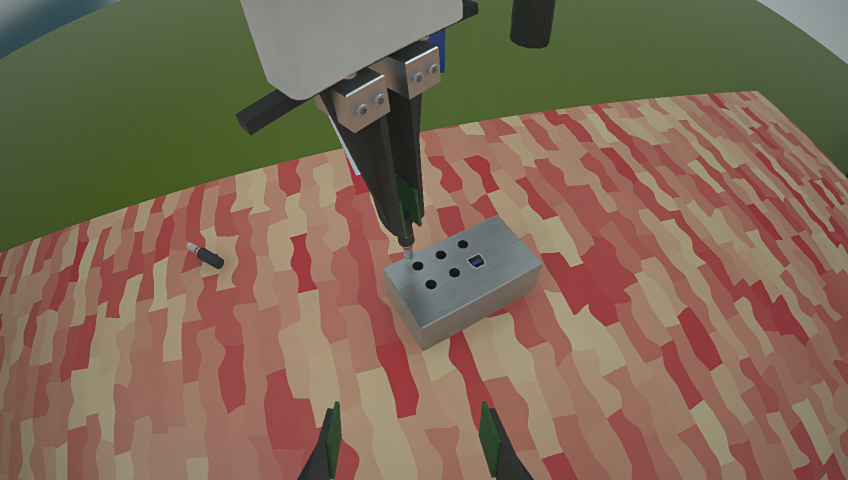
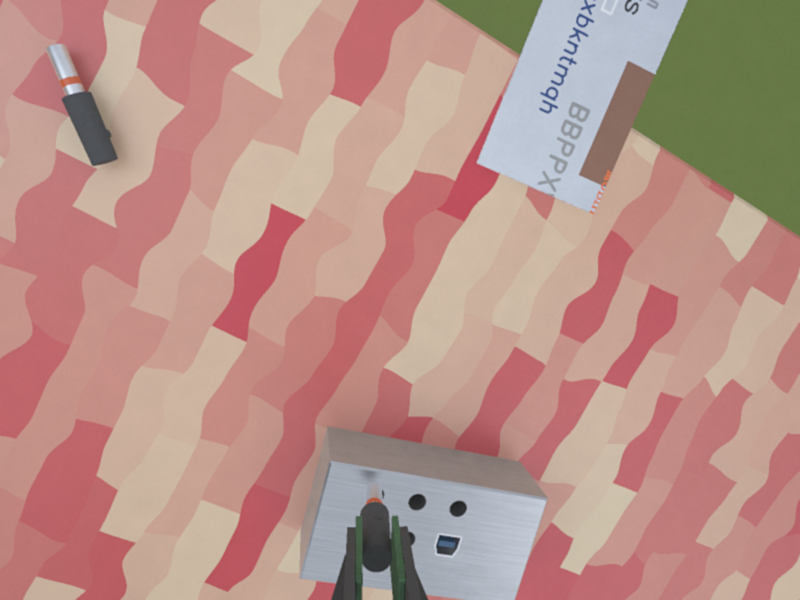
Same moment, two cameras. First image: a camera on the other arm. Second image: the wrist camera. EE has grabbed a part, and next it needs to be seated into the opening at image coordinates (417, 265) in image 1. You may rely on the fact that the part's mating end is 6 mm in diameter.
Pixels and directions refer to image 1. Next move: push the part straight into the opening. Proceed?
No. Tilt the part's rear end 4 deg right and 3 deg away from the camera, pivoting on its tip. Shift the part 4.7 mm right and 3.4 mm towards the camera. Then guide it straight in.
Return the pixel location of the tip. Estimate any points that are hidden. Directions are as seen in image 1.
[409, 256]
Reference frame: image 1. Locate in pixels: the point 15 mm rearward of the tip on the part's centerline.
[406, 241]
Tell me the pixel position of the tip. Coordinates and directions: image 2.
[373, 489]
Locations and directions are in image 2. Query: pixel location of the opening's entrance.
[375, 495]
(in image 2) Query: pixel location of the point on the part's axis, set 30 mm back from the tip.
[375, 541]
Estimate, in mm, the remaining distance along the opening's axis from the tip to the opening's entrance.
5.7 mm
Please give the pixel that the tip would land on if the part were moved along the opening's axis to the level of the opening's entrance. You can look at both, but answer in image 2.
[371, 481]
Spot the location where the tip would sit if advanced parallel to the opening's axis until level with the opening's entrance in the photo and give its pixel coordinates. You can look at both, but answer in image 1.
[409, 261]
